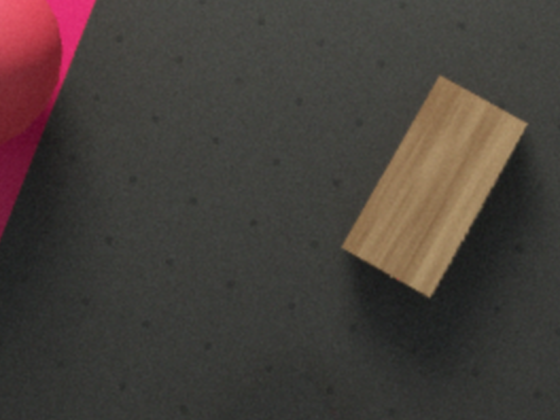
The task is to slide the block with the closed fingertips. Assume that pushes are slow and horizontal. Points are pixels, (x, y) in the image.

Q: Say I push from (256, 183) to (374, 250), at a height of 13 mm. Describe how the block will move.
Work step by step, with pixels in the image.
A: In the image, it goes mostly right.
The center of mass is at (435, 187).
The push's line passes below the center of mass.
Pushing right, below the center of mass, turns it counterclockwise.
Answer: It slides, and turns counterclockwise by about 25° (seen from above).
